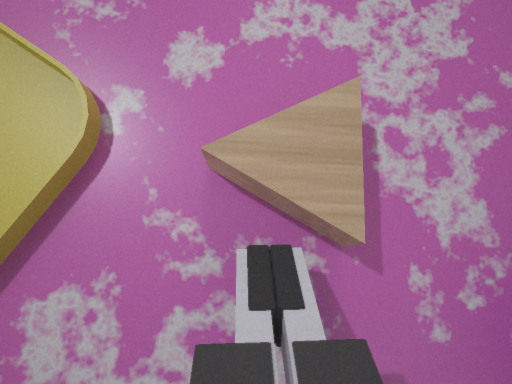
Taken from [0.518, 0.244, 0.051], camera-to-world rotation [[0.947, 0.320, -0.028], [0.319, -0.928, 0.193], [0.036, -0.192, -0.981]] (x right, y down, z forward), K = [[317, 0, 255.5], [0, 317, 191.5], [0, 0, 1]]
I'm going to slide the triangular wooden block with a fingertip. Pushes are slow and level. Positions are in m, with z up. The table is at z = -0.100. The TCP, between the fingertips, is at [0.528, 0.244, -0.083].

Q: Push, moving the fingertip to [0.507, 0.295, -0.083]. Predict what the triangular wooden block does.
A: It slides, and turns clockwise by about 30° (seen from above).

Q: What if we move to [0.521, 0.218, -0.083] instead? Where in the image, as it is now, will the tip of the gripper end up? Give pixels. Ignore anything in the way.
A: [232, 319]
